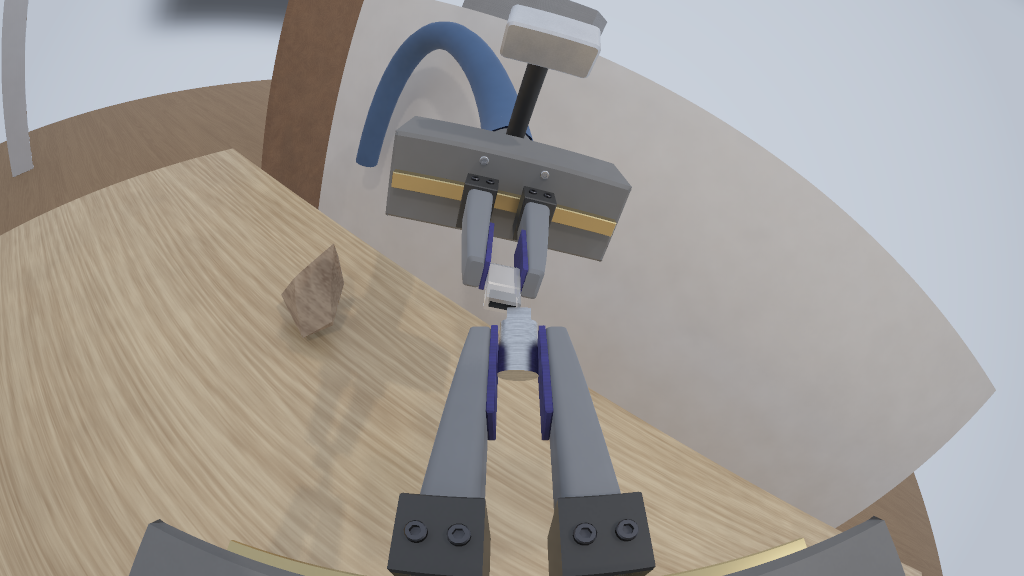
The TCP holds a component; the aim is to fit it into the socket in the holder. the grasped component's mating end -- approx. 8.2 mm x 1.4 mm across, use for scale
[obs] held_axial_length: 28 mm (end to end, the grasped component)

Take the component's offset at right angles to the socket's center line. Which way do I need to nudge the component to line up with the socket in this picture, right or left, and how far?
Left, 5.9 mm

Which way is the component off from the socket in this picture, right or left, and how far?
Right, 5.9 mm

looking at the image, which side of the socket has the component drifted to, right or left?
right

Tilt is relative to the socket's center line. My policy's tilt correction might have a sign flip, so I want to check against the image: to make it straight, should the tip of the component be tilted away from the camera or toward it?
The tip should be tilted away from the camera.

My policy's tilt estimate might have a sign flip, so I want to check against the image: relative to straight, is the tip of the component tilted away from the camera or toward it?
The tip is tilted toward the camera.

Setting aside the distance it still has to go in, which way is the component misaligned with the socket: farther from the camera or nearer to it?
Farther

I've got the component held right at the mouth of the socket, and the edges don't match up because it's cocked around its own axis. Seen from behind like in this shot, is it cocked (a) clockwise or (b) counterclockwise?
b
